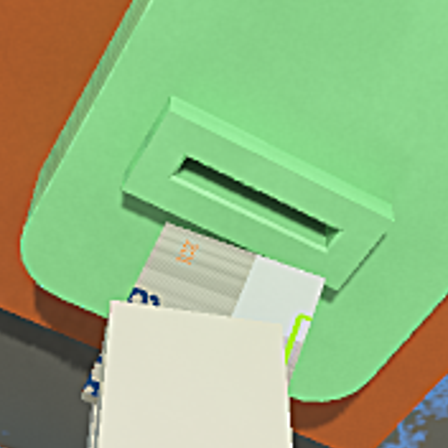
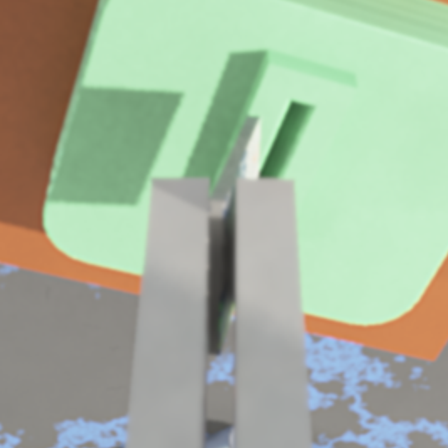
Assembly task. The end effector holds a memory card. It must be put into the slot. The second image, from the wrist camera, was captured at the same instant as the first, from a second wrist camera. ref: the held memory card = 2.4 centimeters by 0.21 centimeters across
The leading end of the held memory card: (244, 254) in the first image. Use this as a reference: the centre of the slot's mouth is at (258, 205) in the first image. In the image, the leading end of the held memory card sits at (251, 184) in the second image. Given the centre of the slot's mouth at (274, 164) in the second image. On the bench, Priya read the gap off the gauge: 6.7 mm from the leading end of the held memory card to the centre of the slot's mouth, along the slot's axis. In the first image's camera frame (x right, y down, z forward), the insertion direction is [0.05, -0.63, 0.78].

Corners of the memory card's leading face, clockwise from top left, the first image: (166, 221), (326, 277), (322, 287), (164, 231)
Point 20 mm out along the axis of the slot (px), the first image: (257, 292)
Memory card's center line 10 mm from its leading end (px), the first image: (223, 303)
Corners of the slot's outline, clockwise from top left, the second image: (290, 101), (312, 107), (259, 221), (239, 216)
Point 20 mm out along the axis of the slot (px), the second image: (280, 243)
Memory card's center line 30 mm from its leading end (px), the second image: (217, 273)
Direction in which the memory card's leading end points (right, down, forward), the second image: [0.17, -0.39, 0.90]
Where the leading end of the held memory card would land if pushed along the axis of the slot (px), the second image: (250, 159)
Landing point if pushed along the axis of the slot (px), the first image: (245, 226)
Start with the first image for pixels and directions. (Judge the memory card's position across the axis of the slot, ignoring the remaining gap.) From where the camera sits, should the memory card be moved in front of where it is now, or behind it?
in front
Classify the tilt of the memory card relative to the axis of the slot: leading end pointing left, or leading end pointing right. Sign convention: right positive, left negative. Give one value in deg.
16
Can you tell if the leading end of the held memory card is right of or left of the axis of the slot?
Left
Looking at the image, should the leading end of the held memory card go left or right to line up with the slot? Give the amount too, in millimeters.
Right, 2 mm
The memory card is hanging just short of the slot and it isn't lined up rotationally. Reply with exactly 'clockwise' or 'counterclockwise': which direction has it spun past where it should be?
counterclockwise
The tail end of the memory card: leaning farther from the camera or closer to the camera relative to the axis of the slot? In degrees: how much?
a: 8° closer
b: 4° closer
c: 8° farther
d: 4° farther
c
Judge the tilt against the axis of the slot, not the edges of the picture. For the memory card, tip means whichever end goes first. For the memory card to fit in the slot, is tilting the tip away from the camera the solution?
Yes
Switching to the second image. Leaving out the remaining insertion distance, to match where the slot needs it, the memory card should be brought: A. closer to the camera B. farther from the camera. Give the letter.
B
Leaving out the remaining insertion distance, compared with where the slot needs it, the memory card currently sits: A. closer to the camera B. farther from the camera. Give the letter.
A
